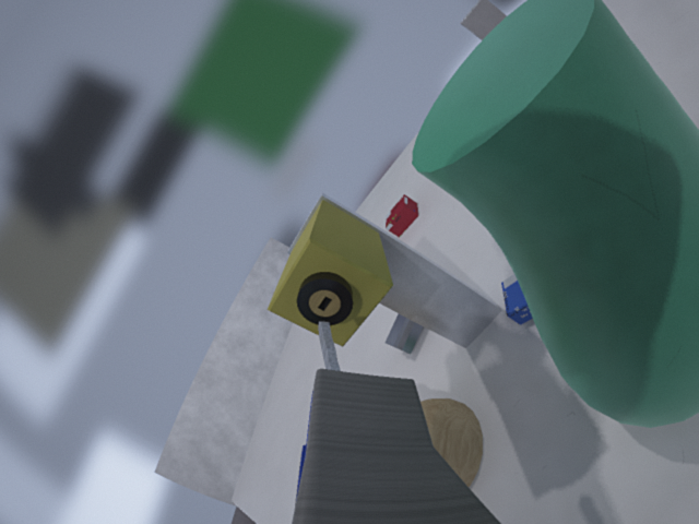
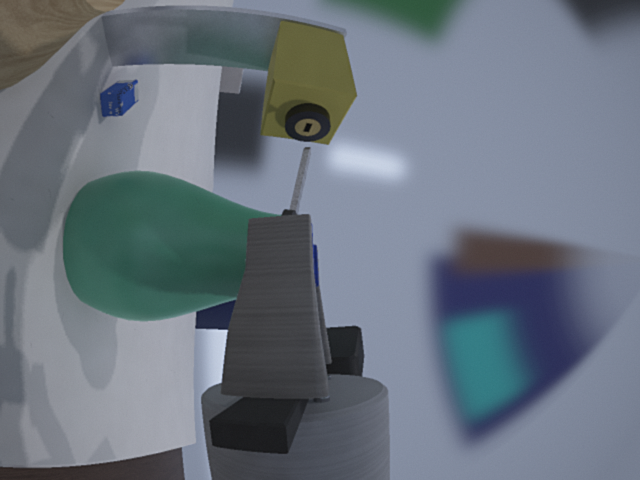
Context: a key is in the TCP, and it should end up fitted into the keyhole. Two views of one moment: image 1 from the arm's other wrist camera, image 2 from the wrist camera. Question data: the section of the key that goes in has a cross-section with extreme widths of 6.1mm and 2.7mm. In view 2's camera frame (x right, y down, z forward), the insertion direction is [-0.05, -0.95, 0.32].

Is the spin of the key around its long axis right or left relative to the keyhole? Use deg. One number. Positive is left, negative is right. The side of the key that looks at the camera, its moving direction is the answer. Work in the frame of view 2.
+21
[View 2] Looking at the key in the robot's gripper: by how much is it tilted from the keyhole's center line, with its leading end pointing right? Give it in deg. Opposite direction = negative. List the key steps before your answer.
Leading end at (308, 148)
30 mm back along its center line: (294, 207)
If it were straight, that would be at (310, 207)
The difference has a component of 15.3 px left
At about 2.49 px/mm, that's 15.3 / 2.49 = 6.1 mm
Its tail end leans asin(6.1 / 30) = 12° that way, so its leading end points right
Final answer: +12
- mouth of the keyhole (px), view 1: (324, 303)
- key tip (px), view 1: (322, 323)
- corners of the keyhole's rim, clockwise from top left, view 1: (325, 295), (332, 299), (323, 311), (317, 307)
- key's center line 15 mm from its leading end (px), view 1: (329, 353)
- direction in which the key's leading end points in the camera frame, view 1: [-0.21, -0.44, 0.87]
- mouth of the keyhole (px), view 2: (307, 127)
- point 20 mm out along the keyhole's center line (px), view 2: (308, 160)
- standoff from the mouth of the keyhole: 12.8 mm
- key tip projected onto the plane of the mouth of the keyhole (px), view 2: (307, 127)
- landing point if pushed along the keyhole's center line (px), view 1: (325, 303)
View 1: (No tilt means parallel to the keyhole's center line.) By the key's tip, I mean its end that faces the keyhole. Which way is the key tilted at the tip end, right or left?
Left
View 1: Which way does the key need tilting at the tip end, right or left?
Right
